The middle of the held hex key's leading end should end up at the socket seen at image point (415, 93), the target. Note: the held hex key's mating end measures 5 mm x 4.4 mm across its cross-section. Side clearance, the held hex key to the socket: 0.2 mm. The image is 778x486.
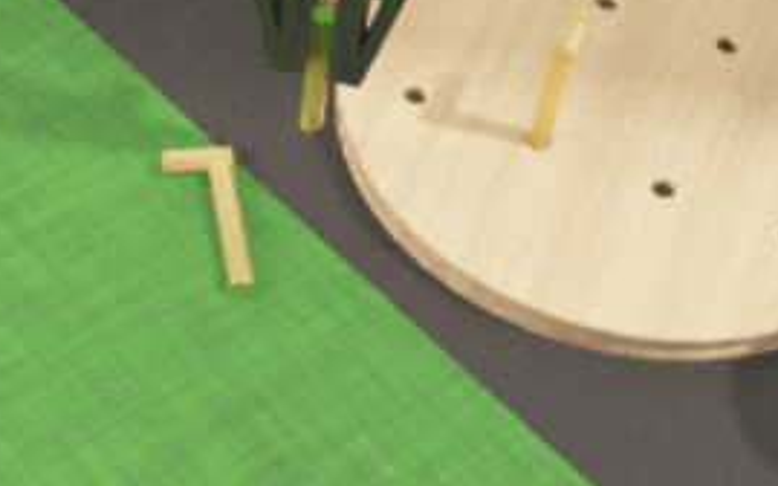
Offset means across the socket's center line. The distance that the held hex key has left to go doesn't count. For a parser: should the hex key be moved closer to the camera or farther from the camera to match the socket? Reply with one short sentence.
It should be moved farther from the camera.

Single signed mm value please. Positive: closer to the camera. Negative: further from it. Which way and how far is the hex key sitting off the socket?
19.9

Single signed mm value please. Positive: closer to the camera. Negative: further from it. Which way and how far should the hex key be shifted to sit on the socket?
-19.9

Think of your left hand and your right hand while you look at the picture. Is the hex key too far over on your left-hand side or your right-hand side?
It's too far over on the left-hand side.

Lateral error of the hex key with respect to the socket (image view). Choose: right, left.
Left

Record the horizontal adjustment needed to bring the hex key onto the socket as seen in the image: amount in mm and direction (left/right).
20.9 mm right
